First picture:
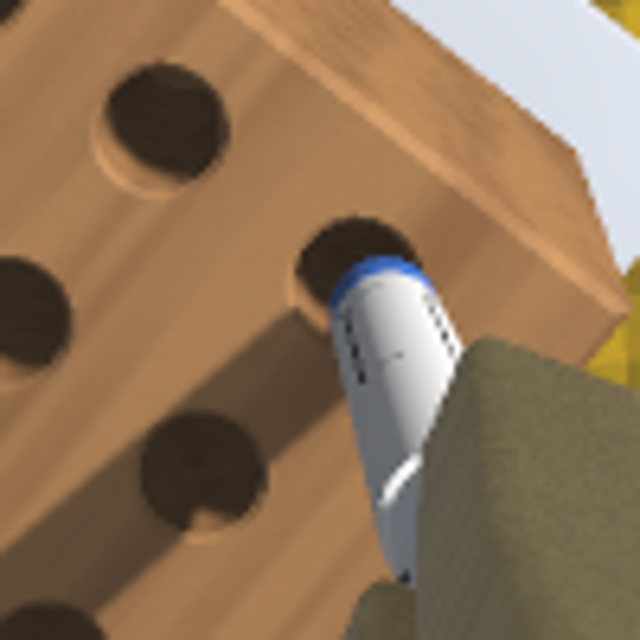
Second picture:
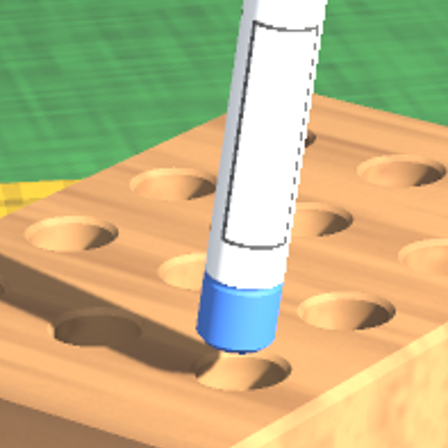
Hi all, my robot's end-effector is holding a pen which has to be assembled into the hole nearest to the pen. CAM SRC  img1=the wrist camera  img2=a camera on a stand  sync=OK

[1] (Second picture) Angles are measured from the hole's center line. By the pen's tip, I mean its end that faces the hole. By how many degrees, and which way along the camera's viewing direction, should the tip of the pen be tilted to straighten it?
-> 3° toward the camera
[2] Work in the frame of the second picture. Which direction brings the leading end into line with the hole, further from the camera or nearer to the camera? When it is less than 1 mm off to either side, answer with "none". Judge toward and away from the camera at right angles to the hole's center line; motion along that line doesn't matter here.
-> Further
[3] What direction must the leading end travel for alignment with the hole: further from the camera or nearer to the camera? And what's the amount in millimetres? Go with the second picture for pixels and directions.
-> Further, 2.5 mm
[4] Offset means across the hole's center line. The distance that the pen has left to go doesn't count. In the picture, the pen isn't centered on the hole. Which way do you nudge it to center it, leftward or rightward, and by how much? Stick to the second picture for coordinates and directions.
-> Rightward, 0.8 mm
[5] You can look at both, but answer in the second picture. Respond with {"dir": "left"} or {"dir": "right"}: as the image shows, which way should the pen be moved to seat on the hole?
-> {"dir": "right"}
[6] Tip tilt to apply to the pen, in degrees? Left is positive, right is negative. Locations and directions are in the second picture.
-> -8°
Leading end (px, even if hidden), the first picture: (382, 311)
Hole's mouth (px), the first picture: (354, 284)
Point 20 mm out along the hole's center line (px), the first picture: (355, 359)
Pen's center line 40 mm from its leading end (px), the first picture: (418, 411)
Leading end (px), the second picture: (234, 339)
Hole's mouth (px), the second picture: (240, 369)
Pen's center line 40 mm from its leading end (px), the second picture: (279, 33)
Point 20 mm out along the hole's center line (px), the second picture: (240, 215)
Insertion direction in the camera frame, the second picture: [-0.01, 0.95, 0.31]
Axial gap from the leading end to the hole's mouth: 5.0 mm
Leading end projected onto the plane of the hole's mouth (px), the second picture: (234, 377)
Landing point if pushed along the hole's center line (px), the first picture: (382, 293)
